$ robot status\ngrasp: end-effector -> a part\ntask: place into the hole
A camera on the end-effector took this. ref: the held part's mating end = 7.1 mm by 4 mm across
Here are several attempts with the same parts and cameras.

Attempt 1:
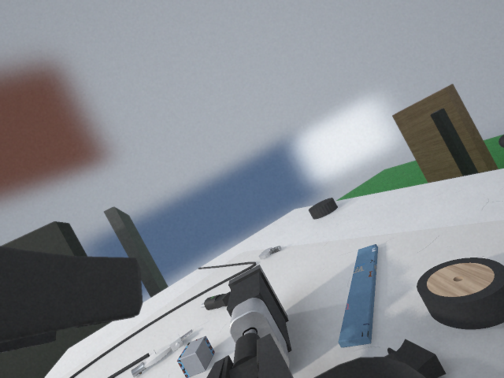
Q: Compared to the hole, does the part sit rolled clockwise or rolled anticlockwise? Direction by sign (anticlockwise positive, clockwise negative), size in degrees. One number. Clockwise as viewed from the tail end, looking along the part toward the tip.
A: 0

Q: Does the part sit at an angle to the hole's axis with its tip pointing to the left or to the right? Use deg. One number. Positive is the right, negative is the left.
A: 0

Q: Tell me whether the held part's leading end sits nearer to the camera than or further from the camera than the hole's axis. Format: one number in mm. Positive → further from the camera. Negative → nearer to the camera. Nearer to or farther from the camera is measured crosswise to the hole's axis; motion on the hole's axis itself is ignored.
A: 0.0

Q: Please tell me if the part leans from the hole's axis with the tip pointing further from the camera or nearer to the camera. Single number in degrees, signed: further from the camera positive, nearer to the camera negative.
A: 0

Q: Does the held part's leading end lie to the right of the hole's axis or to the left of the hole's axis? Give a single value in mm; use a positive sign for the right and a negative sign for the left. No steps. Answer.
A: 0.0
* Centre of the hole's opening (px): (250, 333)
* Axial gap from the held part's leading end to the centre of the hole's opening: 0.3 mm

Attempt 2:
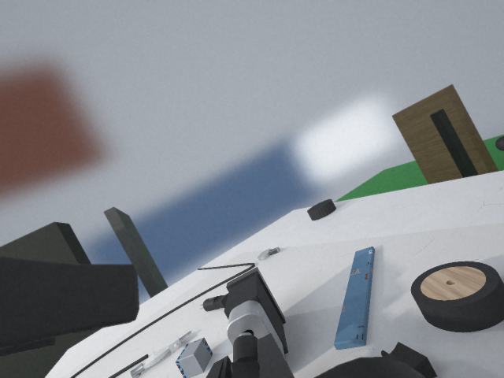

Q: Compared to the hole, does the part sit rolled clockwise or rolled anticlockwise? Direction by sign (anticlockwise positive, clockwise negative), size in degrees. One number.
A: -26

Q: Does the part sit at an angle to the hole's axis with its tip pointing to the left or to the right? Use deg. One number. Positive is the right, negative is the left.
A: -4

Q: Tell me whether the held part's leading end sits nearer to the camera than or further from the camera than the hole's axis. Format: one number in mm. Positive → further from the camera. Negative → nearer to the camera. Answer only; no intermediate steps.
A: -1.2

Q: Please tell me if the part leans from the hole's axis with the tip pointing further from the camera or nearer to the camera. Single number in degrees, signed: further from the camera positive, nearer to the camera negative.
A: 3

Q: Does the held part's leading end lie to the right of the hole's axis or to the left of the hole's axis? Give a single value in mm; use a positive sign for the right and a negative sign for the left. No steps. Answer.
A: -0.7
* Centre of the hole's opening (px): (246, 335)
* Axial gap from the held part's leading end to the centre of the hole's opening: 2.7 mm
